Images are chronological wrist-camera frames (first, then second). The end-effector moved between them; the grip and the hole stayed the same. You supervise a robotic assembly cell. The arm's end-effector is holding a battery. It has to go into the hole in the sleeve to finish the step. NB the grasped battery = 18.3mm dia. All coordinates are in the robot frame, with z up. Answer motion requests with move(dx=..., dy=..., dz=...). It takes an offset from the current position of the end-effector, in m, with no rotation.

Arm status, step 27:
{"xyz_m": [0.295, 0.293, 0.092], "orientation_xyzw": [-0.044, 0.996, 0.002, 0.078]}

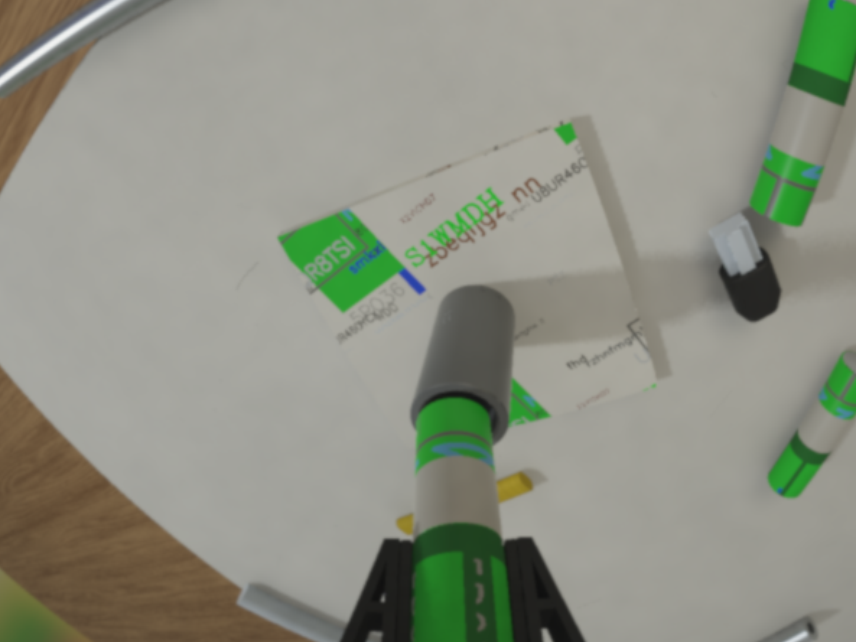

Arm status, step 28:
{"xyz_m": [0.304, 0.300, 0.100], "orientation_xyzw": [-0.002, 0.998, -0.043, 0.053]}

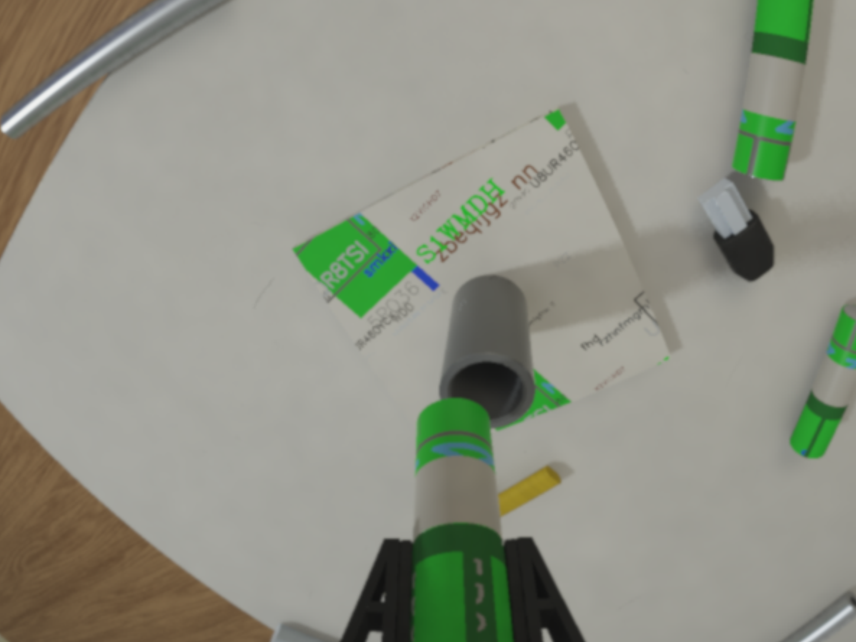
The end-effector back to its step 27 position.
move(dx=-0.009, dy=-0.007, dz=-0.008)
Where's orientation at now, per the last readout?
[-0.002, 0.998, -0.043, 0.053]
